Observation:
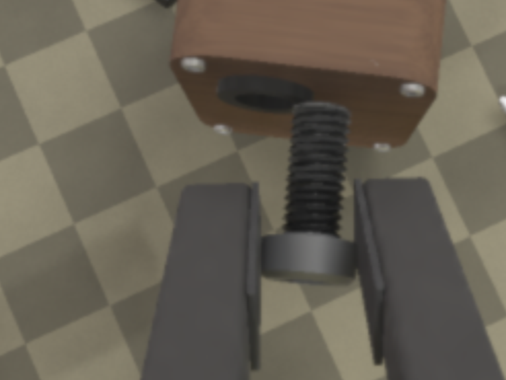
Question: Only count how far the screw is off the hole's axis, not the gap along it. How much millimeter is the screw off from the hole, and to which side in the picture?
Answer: 11.6 mm to the right
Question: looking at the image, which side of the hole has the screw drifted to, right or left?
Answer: right
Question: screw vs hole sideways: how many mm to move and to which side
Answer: 11.6 mm, left
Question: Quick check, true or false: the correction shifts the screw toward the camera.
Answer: False
